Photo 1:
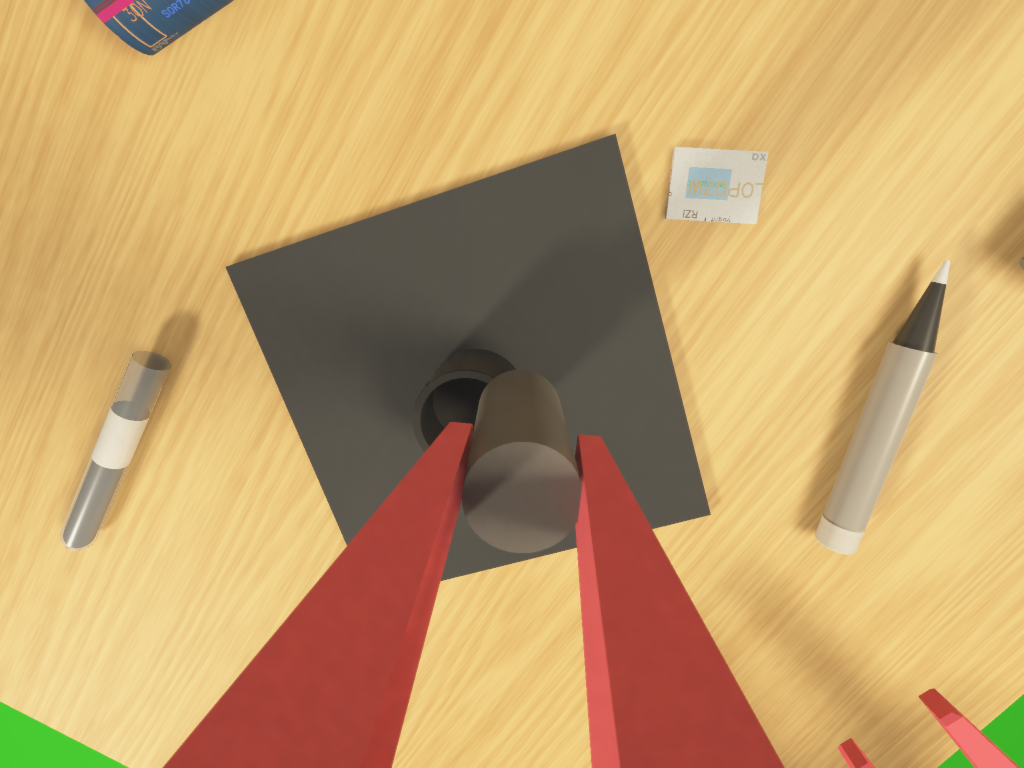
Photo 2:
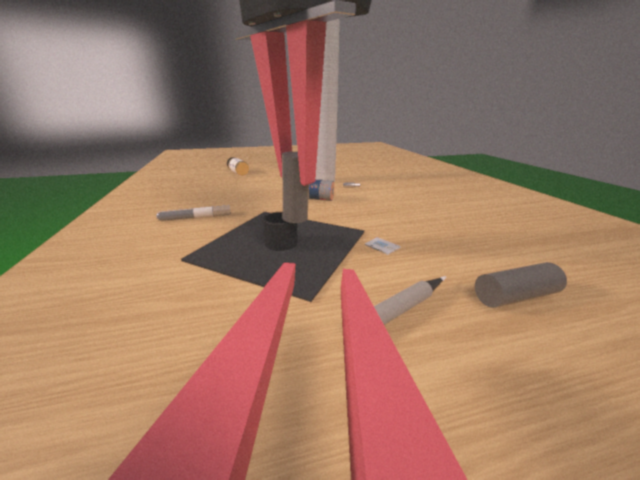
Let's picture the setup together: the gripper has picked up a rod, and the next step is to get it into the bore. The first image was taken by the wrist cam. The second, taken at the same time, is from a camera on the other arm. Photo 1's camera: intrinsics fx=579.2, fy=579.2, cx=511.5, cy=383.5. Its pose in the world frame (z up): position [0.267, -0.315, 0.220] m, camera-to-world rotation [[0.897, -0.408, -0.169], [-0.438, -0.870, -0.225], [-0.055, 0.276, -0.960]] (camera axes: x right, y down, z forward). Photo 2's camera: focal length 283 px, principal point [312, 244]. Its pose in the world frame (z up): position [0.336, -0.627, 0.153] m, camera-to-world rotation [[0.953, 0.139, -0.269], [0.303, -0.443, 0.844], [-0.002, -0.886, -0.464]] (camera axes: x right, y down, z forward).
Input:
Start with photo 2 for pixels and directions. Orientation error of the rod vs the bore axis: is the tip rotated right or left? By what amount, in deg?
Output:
Left, 3 degrees
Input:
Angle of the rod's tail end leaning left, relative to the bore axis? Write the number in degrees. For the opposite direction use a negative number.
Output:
-3
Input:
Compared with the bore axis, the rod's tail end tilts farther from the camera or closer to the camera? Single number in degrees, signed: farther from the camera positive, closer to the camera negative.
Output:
-2
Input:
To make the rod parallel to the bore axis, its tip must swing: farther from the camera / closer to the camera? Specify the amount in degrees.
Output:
Closer, 2 degrees
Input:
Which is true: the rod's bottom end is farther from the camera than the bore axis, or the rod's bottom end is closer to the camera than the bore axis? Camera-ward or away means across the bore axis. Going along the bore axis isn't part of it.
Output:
Closer
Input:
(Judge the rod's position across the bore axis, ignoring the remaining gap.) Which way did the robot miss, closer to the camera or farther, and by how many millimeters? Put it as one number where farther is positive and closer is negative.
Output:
-9.6 mm
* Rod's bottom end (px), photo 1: [519, 409]
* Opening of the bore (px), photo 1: [466, 422]
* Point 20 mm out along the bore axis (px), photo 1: [458, 445]
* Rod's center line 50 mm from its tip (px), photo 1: [521, 470]
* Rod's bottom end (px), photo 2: [295, 217]
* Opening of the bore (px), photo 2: [279, 217]
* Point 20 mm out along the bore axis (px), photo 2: [278, 199]
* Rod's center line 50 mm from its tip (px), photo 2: [296, 170]
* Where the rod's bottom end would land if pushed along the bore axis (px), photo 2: [295, 220]
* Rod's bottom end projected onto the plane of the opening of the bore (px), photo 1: [519, 406]
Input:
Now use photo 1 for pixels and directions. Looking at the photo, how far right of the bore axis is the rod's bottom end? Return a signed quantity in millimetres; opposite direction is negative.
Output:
16.0
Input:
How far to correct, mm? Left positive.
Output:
16.0 mm
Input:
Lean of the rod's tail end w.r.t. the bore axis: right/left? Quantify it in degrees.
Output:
Right, 3 degrees
